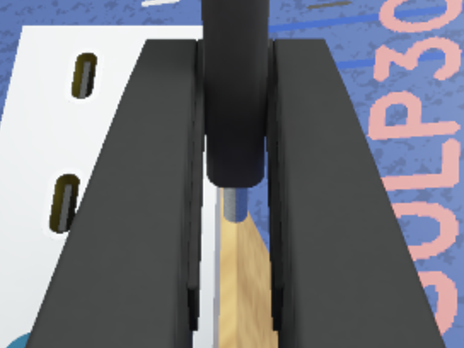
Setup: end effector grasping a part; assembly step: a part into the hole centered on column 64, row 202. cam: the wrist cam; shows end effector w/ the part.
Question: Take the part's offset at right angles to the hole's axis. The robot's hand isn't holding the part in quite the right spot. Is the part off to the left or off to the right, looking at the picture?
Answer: It's off to the right.
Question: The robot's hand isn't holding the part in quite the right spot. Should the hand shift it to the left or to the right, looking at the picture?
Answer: It should shift it to the left.
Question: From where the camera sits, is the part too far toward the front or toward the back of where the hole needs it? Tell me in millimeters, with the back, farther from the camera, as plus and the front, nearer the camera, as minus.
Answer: -8.0 mm
